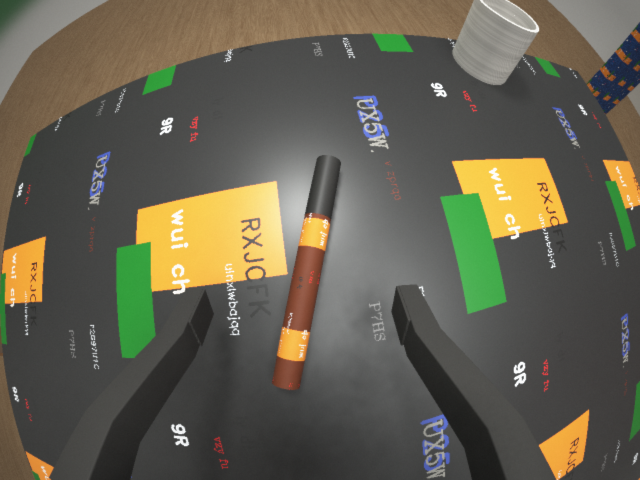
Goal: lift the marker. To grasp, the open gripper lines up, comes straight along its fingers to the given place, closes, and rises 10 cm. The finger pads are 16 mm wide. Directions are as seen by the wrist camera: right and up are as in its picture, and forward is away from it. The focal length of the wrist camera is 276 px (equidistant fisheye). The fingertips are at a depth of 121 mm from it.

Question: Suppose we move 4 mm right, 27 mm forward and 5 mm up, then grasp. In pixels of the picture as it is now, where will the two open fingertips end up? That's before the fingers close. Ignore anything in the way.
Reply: (234, 282) and (388, 279)

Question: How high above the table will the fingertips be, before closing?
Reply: 15 mm

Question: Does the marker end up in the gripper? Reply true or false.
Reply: true

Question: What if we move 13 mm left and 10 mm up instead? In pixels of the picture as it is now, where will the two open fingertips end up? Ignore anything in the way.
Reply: (185, 280) and (367, 278)

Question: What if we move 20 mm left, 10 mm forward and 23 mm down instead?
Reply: (187, 336) and (347, 340)

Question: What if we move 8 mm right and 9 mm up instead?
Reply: (224, 283) and (410, 279)

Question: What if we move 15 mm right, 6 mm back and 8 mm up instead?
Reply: (235, 287) and (429, 282)
